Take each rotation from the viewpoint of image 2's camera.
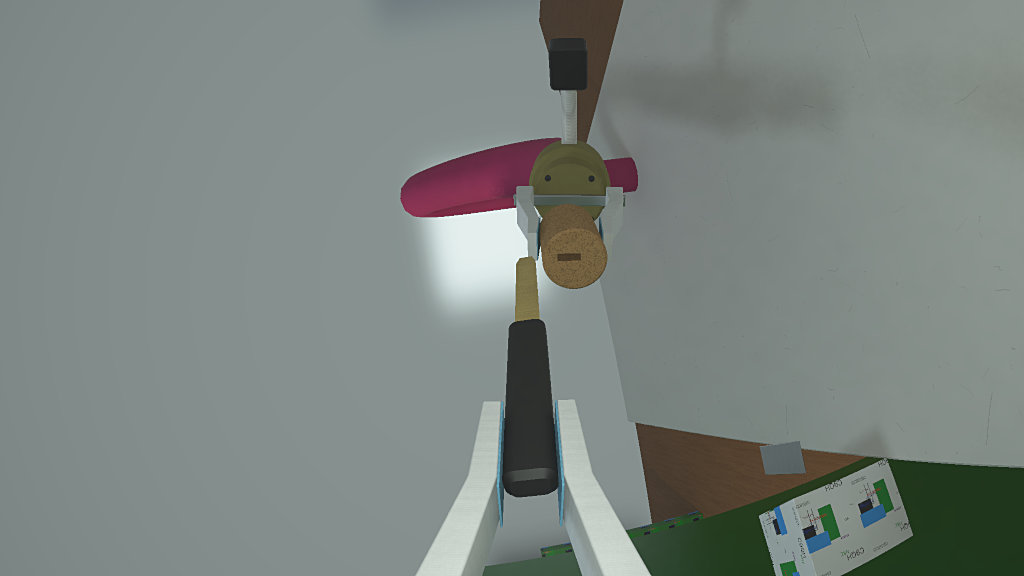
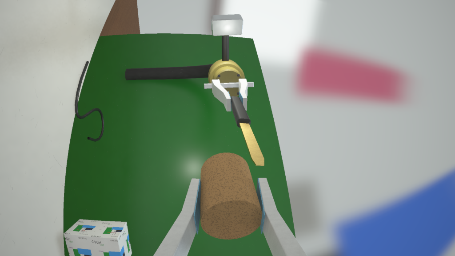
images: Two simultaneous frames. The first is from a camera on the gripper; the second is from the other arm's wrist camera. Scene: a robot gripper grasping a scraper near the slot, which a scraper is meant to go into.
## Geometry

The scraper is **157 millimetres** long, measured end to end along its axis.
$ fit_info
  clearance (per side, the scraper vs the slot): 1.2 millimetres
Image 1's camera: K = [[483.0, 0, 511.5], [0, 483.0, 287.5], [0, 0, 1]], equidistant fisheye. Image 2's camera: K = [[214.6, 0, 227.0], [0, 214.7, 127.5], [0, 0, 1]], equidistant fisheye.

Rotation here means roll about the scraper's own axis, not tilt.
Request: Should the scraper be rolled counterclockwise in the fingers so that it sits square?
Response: Yes
